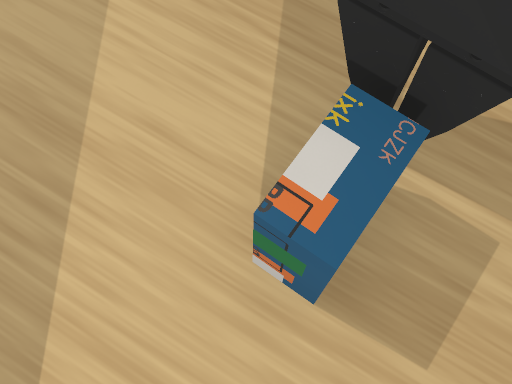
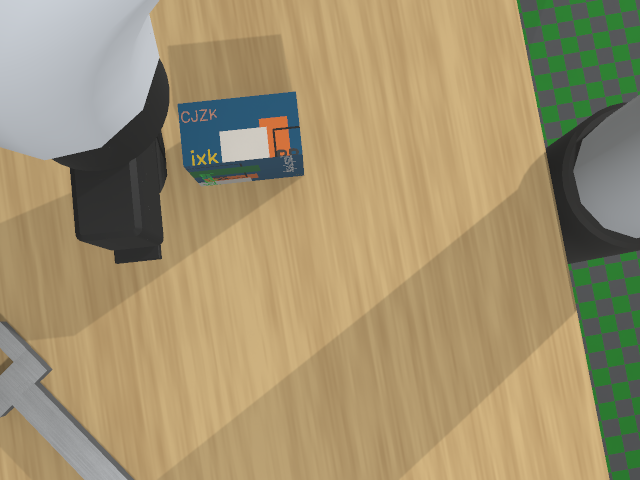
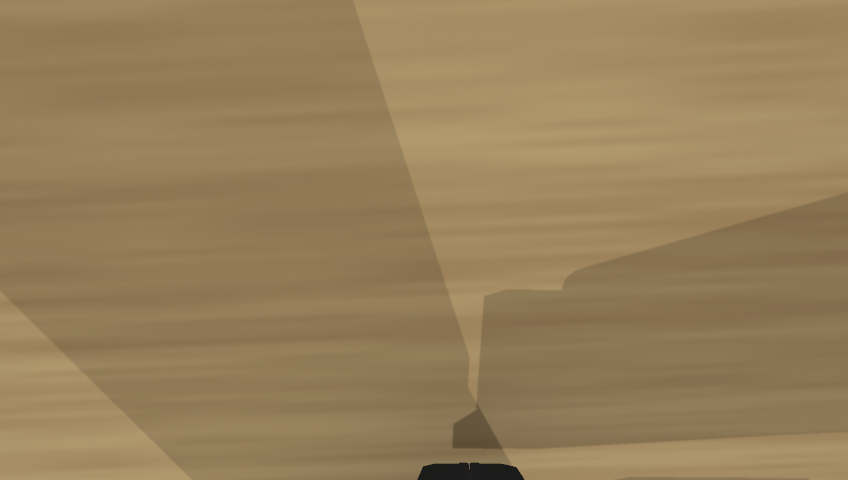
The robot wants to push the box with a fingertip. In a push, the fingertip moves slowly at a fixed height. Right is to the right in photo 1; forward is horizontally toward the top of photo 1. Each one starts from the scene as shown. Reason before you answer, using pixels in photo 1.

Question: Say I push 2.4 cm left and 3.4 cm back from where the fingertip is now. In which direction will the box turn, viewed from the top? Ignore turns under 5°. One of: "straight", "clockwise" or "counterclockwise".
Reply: Center of mass: (330, 204)
Path: (380, 138) to (335, 202)
Looking along the push, its line passes 0.1 cm right of the center of mass.
That leaves almost no lever to turn it.
Answer: straight

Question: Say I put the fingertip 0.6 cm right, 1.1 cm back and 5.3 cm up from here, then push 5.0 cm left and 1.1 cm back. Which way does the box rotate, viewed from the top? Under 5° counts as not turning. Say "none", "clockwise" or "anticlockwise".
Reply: Center of mass: (330, 204)
Path: (428, 104) to (306, 128)
Looking along the push, its line passes 2.5 cm right of the center of mass.
Pushing on the right turns it counterclockwise.
Answer: anticlockwise
